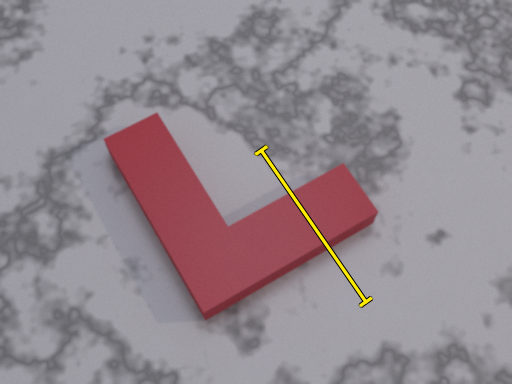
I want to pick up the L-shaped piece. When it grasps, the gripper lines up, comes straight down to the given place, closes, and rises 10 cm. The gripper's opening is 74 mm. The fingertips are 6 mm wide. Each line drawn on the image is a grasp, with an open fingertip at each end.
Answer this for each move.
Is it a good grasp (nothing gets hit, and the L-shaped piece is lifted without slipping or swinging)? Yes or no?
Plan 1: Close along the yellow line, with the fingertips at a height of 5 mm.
Yes
